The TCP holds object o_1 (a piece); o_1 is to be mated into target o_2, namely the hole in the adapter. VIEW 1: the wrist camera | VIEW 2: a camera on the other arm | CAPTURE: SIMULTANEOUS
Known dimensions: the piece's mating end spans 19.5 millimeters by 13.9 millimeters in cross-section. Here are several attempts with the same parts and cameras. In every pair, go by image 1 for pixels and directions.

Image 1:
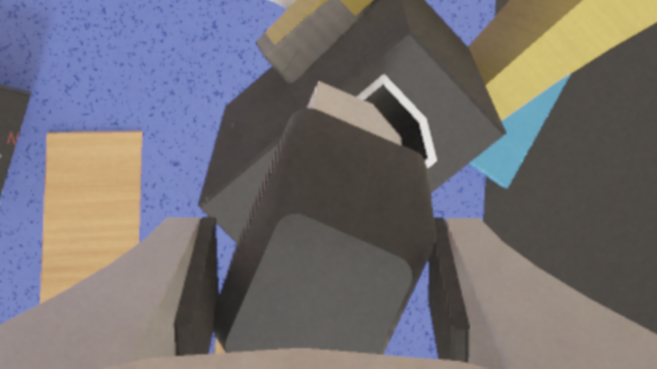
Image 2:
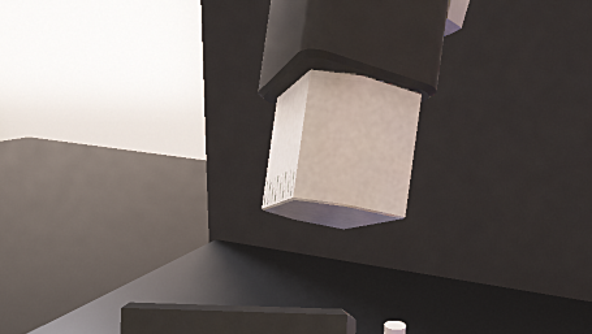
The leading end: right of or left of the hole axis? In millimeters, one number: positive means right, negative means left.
-4
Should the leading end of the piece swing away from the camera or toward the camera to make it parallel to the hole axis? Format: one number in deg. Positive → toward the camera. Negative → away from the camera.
5.1
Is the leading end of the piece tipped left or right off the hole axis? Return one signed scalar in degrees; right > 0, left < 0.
3.1
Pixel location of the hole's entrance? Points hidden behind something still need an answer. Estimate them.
x=366, y=153

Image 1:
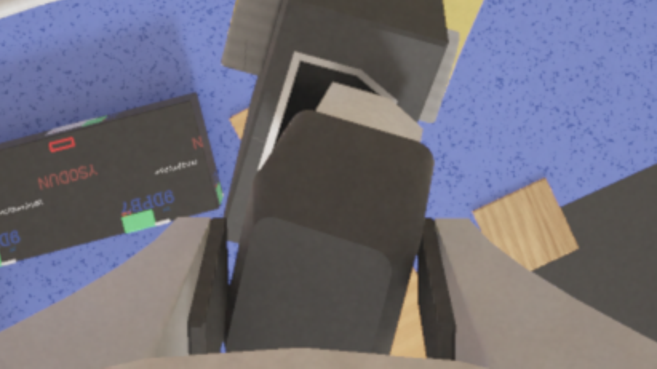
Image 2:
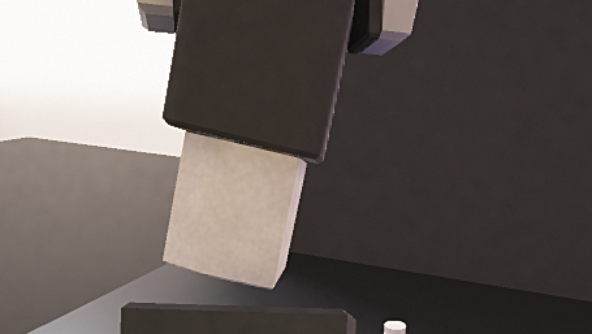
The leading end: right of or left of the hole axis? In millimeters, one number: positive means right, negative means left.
5
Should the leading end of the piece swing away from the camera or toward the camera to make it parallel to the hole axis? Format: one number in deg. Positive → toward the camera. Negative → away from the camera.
14.5
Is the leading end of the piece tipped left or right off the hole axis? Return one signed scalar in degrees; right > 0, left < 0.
8.2
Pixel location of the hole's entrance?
x=329, y=127

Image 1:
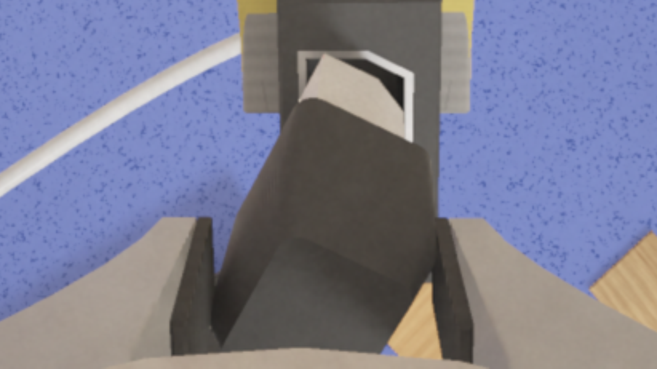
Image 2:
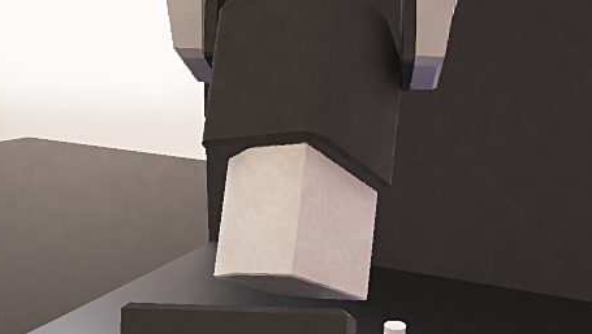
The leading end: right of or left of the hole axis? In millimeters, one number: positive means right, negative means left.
-3
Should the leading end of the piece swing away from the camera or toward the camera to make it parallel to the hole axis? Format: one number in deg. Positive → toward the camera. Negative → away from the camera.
-4.0
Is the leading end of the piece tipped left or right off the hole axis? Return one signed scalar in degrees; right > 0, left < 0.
4.1
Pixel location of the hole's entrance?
x=355, y=122

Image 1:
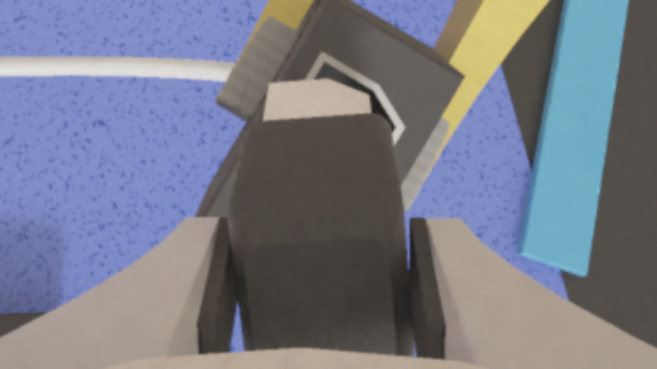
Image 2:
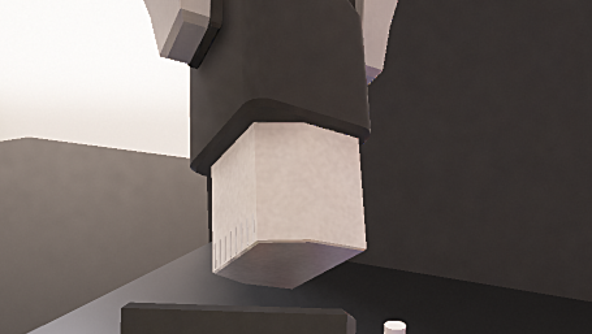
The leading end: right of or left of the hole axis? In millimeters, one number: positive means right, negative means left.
-1
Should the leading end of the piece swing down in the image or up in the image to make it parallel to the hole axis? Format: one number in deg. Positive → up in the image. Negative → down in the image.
-13.3
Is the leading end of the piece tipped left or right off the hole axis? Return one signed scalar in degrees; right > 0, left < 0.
1.1
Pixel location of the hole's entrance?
x=331, y=142

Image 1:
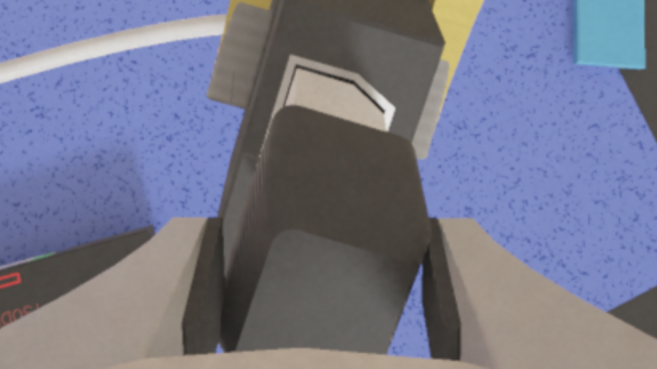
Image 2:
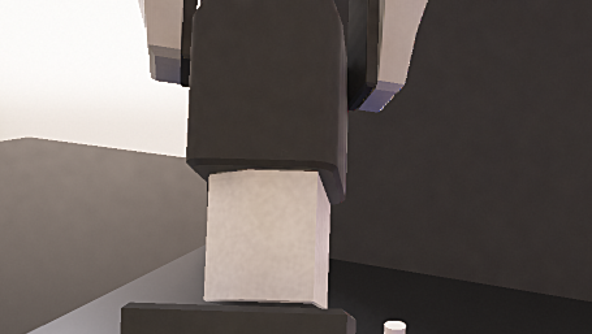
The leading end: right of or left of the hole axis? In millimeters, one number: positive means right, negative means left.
0
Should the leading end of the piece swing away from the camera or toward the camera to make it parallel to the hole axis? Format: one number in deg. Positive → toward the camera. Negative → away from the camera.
-1.0
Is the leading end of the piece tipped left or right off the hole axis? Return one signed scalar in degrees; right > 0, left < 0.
0.2
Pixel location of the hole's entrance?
x=324, y=139
